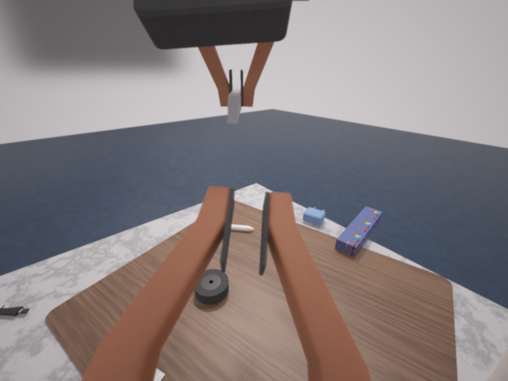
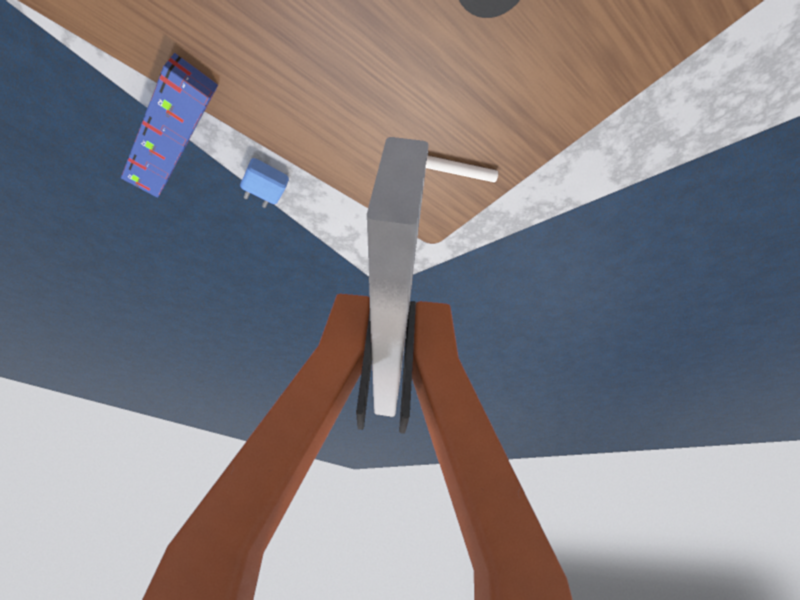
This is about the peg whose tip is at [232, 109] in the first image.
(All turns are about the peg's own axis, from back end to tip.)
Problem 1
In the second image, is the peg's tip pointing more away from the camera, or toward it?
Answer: toward
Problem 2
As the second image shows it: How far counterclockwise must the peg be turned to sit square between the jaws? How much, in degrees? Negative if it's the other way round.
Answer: 4
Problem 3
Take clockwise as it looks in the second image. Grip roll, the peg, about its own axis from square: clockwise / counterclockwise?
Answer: clockwise
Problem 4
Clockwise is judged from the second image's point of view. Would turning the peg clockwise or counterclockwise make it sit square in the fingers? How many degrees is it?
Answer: counterclockwise, 4°
